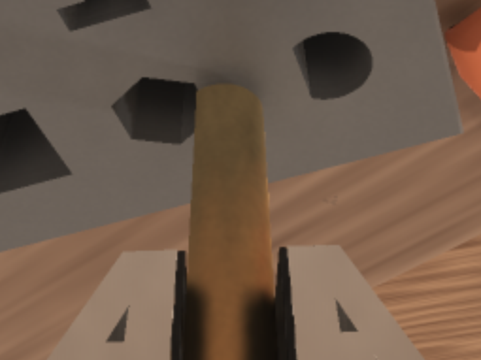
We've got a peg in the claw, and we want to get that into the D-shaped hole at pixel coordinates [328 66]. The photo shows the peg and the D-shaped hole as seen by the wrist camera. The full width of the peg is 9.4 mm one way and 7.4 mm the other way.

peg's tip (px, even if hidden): x=223, y=109
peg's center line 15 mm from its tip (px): x=222, y=219
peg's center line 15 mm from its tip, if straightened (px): x=223, y=220
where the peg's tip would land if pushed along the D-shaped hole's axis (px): x=223, y=104
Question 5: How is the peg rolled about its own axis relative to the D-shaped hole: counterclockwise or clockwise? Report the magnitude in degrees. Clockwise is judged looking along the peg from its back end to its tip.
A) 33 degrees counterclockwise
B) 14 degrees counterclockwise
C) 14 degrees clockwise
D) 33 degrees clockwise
C
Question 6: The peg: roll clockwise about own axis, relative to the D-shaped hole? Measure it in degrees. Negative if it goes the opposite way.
14
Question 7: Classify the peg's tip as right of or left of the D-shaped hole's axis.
left
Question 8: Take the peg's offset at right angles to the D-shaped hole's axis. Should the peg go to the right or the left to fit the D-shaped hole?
It should go to the right.
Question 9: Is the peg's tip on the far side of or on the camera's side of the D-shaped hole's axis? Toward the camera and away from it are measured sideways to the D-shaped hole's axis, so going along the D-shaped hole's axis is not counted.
far side
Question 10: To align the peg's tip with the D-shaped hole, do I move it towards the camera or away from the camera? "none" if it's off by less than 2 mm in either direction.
towards
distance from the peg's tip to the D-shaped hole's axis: 13 mm
